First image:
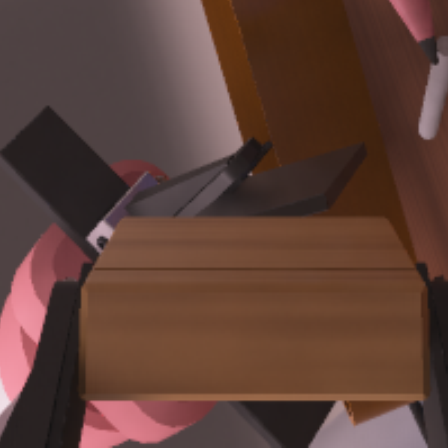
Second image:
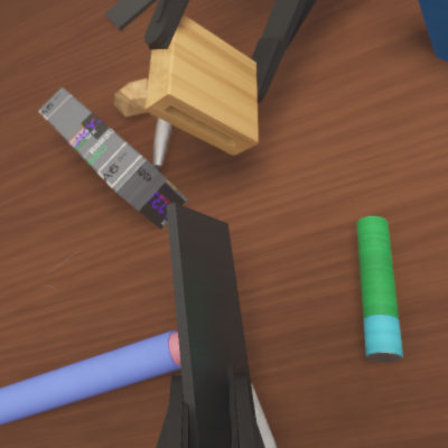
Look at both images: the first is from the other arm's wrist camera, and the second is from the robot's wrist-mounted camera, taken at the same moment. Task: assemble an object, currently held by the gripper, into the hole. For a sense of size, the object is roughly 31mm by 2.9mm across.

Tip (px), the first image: (245, 225)
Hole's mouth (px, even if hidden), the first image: (254, 262)
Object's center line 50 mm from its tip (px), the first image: (290, 180)
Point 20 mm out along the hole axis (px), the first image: (254, 232)
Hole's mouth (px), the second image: (204, 127)
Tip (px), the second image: (199, 214)
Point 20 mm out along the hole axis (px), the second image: (201, 180)
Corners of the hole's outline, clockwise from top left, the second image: (163, 110), (170, 105), (241, 142), (233, 146)
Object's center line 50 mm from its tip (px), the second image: (222, 403)
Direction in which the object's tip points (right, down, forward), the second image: [-0.14, -0.88, 0.46]
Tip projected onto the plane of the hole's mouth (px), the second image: (203, 123)
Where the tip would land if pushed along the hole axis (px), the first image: (243, 272)
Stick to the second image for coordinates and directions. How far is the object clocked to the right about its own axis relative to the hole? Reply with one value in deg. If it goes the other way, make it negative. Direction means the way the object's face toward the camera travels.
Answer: 17
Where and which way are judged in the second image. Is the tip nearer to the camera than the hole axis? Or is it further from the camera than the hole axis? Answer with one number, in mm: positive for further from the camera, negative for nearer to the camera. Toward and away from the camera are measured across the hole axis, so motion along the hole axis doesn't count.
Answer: -2.2
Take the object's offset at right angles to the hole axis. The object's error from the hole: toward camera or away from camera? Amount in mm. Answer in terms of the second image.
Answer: Toward camera, 2.2 mm.
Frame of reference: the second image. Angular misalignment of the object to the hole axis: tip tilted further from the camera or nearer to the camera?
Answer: Nearer
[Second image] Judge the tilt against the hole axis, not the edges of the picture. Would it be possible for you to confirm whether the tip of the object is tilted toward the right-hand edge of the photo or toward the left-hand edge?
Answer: It is tilted toward the left-hand edge.
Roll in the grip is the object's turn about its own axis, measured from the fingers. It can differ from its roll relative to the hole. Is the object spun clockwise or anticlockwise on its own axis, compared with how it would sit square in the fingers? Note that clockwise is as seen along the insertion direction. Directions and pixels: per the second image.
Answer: Anticlockwise
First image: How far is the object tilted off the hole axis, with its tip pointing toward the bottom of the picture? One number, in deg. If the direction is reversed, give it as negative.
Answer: -1
